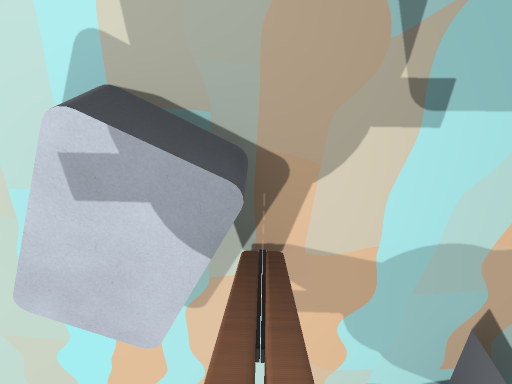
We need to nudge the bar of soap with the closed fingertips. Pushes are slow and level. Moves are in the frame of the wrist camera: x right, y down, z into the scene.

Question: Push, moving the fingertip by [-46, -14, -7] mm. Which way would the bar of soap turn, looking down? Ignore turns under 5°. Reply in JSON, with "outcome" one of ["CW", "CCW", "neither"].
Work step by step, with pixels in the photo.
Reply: The push goes from [262, 257] to [137, 221].
In the photo, it goes mostly left.
The center of mass is at [129, 232]. Projected to the push's height, it's at [137, 219].
The push's line passes through the center of mass.
Pushing left, through the center of mass, slides it with almost no turn.
Answer: {"outcome": "neither"}
